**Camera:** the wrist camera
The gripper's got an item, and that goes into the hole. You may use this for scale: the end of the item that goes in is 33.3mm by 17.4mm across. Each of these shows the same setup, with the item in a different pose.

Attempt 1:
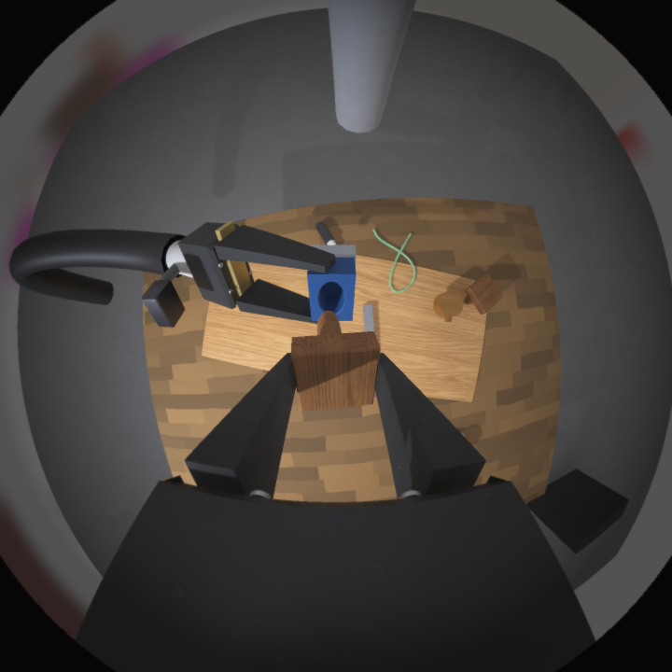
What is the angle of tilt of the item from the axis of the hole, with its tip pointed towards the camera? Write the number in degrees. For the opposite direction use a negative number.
-17
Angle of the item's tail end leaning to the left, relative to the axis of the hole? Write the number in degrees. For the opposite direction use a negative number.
-6
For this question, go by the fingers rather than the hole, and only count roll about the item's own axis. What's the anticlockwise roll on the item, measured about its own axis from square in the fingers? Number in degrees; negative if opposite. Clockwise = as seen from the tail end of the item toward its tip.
1
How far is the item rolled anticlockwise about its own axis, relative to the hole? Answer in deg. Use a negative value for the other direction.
0
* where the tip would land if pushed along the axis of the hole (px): (329, 302)
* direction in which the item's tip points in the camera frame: [-0.11, -0.57, 0.81]
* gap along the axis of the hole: 29 mm

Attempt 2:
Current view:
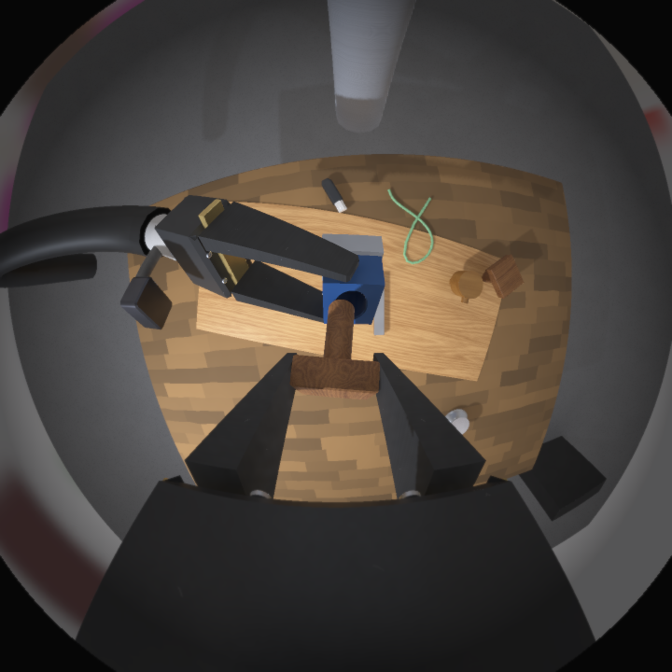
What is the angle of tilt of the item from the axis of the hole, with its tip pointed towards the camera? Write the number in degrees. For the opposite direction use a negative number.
5
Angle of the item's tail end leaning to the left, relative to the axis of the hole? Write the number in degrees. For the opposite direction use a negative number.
5
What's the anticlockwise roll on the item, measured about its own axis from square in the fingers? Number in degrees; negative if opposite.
0
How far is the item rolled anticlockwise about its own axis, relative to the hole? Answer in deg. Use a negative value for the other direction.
1
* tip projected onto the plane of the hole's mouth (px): (341, 308)
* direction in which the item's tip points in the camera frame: [0.09, -0.94, 0.32]
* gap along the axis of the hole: 2 mm

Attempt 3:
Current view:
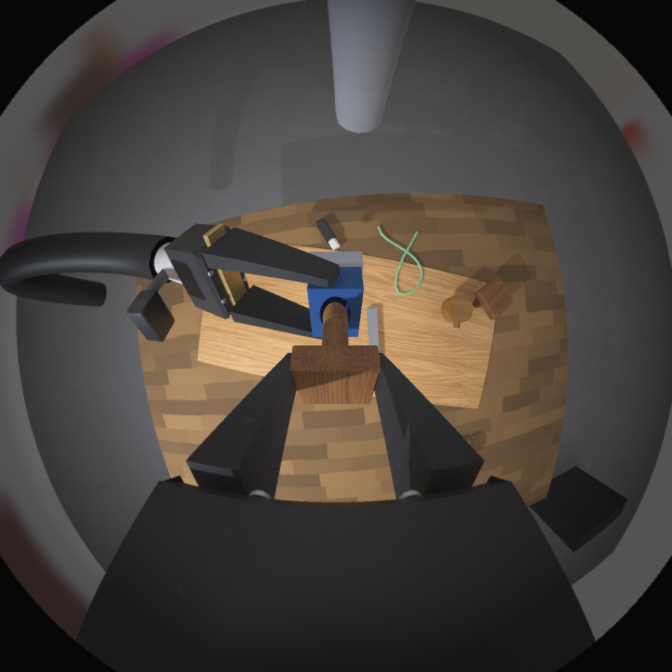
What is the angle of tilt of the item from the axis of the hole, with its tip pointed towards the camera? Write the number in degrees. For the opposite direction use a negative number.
0
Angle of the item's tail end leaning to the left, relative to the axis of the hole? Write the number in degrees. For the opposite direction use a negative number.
0
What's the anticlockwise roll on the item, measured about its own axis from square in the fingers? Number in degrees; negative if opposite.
0
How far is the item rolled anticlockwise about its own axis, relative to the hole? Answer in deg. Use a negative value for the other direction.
0
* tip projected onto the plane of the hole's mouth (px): (335, 315)
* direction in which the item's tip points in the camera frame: [0.00, -0.81, 0.59]
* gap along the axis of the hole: 3 mm

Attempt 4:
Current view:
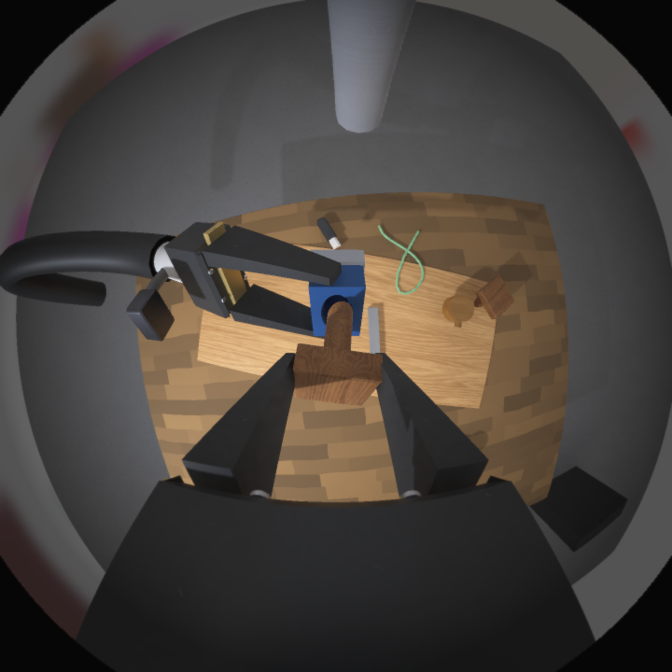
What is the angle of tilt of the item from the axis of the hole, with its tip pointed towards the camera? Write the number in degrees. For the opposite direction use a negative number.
4
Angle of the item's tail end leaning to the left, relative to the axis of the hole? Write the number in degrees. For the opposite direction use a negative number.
5
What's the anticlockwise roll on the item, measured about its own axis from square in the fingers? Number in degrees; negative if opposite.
-8
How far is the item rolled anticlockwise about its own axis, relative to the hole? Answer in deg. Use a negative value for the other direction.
-8
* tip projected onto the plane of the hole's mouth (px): (339, 313)
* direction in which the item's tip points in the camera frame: [0.09, -0.85, 0.52]
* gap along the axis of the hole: 3 mm

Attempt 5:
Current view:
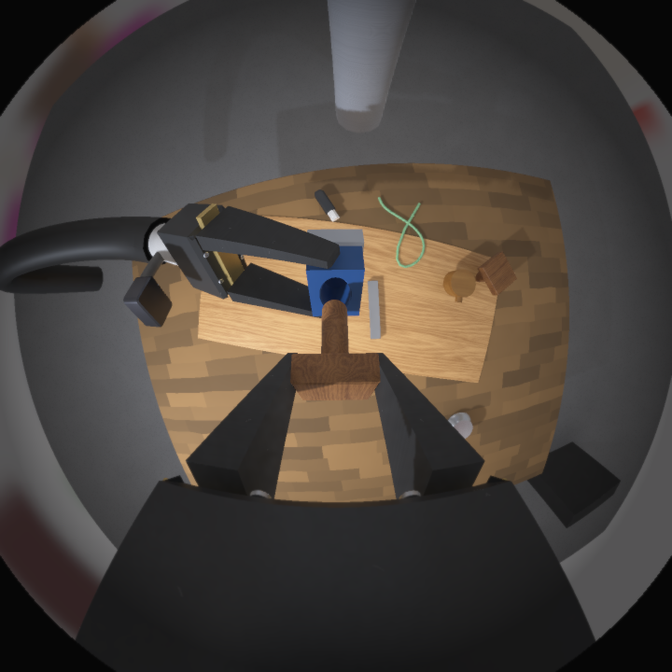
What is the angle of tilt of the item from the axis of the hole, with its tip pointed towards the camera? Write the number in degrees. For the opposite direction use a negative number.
3
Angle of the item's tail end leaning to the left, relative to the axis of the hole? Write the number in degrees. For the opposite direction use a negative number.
0
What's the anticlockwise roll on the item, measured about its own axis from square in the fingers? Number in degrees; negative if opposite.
0
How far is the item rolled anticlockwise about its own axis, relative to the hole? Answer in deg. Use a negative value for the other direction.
-1
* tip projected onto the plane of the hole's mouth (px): (334, 299)
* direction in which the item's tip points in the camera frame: [-0.01, -0.91, 0.42]
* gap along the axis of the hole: 12 mm

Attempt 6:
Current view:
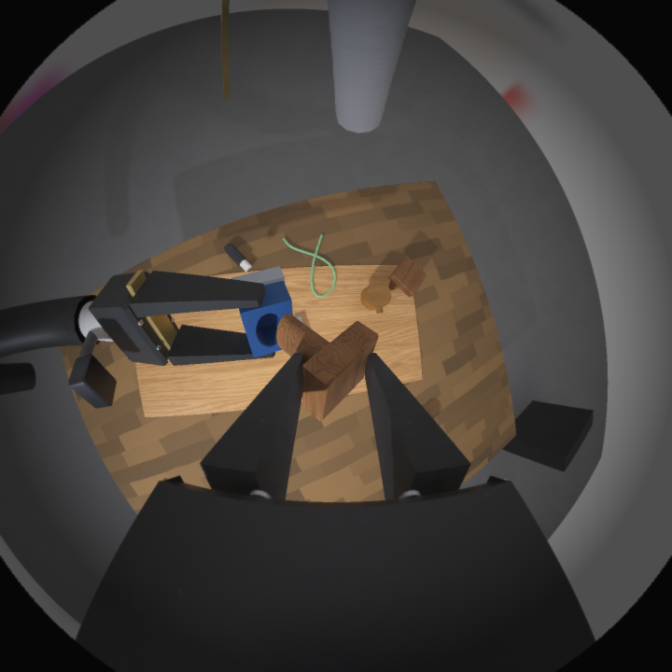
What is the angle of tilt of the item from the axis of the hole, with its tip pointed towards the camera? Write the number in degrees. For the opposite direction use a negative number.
3
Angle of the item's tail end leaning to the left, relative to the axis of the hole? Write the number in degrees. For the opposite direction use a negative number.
-26
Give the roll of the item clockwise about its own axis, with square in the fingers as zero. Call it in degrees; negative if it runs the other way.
10
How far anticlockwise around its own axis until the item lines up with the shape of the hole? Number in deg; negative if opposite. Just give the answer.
4
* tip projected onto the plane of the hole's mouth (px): (281, 318)
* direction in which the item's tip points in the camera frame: [-0.76, -0.54, 0.36]
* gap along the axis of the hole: 13 mm
